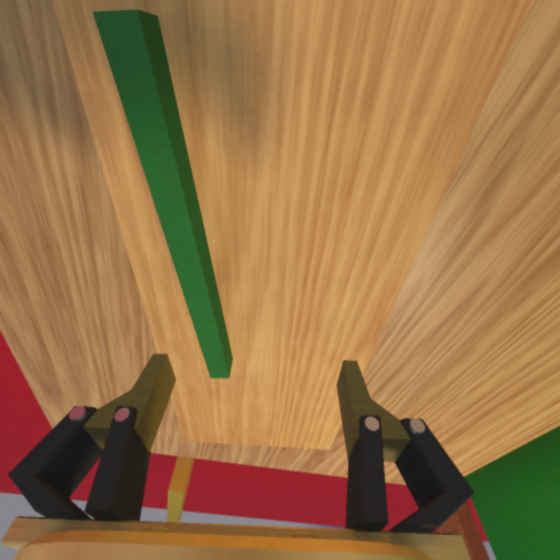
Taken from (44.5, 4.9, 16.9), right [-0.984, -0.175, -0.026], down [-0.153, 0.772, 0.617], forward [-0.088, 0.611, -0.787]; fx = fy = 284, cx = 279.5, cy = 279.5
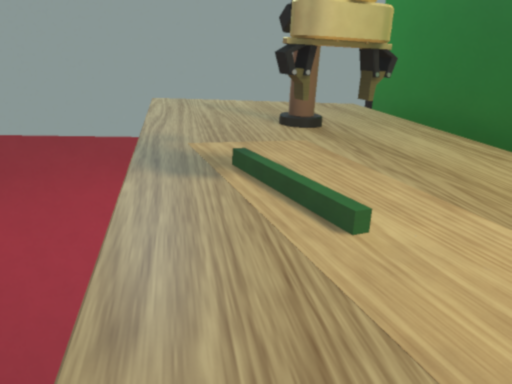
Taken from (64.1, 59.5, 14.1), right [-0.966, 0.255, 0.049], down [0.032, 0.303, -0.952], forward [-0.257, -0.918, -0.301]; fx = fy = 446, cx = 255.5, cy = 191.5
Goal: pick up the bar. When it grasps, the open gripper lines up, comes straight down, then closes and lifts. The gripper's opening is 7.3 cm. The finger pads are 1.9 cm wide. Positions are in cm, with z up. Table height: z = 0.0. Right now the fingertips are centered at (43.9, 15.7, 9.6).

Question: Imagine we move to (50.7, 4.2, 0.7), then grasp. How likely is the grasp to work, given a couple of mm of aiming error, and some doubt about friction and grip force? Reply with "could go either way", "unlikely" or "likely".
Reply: likely
